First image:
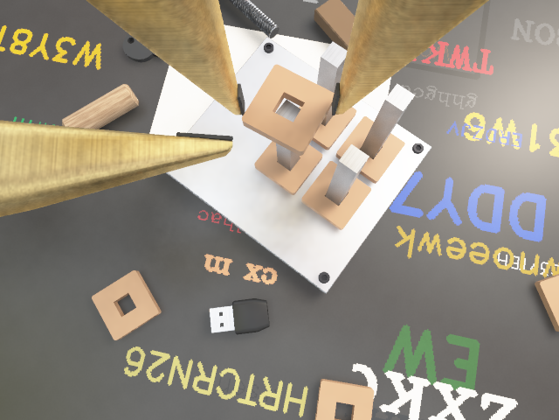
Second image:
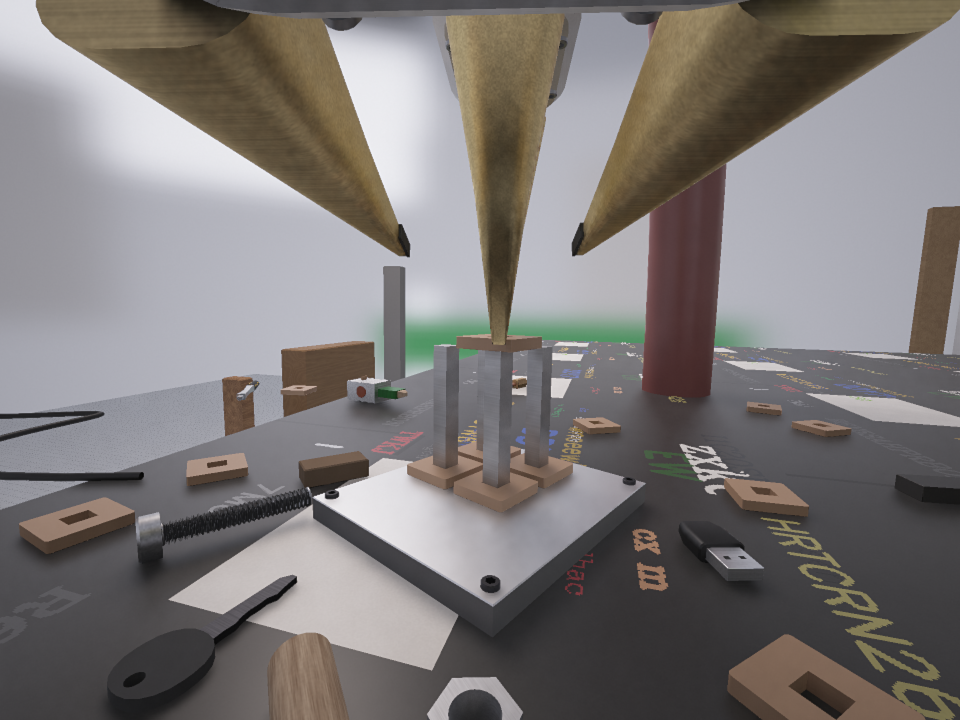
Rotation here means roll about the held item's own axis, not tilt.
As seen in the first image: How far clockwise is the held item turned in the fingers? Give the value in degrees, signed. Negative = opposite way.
29
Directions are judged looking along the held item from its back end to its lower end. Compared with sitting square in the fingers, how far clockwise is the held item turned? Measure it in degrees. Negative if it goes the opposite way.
29
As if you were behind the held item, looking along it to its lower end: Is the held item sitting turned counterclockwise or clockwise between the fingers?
Clockwise
